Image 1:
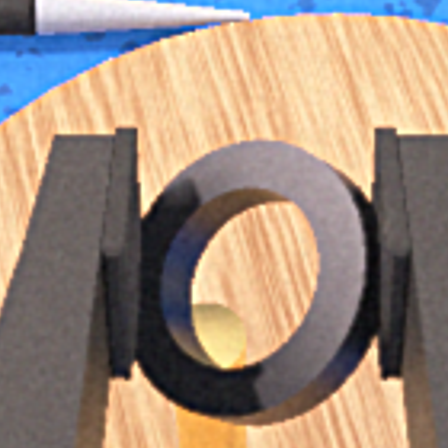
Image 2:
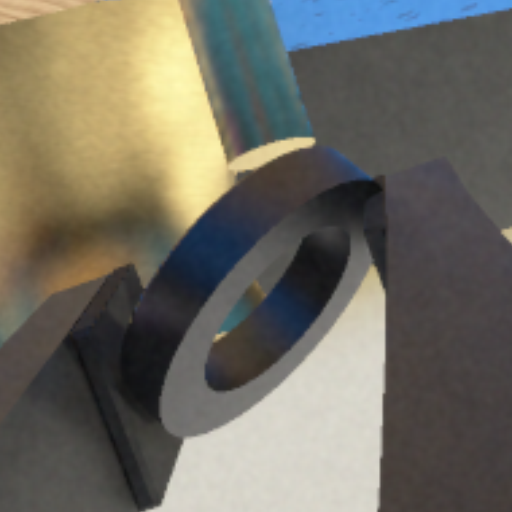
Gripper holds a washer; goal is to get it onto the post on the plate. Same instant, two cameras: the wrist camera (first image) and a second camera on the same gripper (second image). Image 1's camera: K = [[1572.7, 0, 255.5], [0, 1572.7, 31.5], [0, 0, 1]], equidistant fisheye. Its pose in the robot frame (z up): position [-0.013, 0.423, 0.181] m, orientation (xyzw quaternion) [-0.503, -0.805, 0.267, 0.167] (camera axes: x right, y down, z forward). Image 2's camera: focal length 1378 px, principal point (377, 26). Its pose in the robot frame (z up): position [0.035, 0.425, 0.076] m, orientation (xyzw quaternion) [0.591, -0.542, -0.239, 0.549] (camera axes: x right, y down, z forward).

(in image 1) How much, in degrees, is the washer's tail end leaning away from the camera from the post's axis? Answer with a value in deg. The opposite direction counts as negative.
-11

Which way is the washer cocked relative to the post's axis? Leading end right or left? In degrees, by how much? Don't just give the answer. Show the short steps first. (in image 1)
Leading end at (266, 289)
10 mm back along its center line: (202, 261)
If it were straight, that would be at (267, 232)
The difference has a component of 65.1 px left
At about 12.26 px/mm, that's 65.1 / 12.26 = 5.3 mm
Its tail end leans asin(5.3 / 10) = 32° that way, so its leading end points right
Answer: 32° right

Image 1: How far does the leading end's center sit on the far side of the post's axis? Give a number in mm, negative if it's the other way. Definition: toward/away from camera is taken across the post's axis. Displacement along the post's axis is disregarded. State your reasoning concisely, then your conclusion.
Image 1: leading end at (266, 289), post at (206, 337)
Image 2: leading end at (238, 272), post at (271, 154)
Let g be the gap along the axis, d the offset away from image 1's camera, and s the offset to the right in image 1
s ≈ 5.4 mm
In image 1 it looks 3.8 mm out along the axis: 0.43 g + 0.9 d - 0.04 s = 3.8
In image 2 it looks 8.0 mm out along the axis: 0.97 g + 0.22 d + 0.04 s = 8.0
Solving: g = 7.9 mm, d = 0.7 mm
Answer: 0.7
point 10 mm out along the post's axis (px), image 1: (203, 286)
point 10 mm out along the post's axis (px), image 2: (309, 275)
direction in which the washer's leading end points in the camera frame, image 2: [-0.73, -0.53, 0.42]
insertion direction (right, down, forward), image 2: [-0.31, -0.91, 0.28]
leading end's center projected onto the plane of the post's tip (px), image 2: (210, 178)
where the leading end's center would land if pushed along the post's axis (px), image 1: (265, 328)

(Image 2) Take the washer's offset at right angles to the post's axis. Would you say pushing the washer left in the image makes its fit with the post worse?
Yes

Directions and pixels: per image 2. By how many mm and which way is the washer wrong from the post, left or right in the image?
5.2 mm left

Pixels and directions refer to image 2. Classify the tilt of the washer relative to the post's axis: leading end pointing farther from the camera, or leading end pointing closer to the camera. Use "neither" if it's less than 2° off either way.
farther

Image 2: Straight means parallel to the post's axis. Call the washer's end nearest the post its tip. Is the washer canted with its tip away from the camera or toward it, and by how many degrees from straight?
Tip away from the camera, 17°
